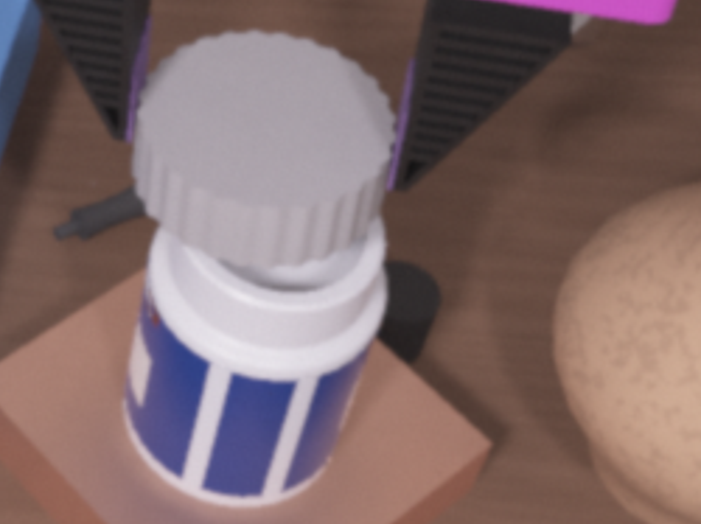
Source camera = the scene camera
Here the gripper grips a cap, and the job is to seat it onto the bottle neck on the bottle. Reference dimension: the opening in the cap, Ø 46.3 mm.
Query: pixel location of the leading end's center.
(257, 175)
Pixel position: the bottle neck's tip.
(280, 223)
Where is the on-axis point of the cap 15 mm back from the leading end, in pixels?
(264, 123)
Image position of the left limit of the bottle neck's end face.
(183, 198)
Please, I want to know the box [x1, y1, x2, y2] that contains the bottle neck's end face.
[181, 148, 381, 305]
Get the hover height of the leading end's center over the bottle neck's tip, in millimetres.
21.8 mm
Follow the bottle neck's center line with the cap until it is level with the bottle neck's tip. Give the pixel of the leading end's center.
(241, 239)
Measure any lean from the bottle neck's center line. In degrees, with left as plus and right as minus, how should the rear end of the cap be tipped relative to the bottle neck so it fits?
-4°
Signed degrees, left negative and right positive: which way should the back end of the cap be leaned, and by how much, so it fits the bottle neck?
+4°
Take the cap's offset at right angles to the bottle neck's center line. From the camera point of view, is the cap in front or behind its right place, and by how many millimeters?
In front, 7.1 mm
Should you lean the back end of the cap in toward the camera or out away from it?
toward
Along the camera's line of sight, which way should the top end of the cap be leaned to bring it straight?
Toward the camera
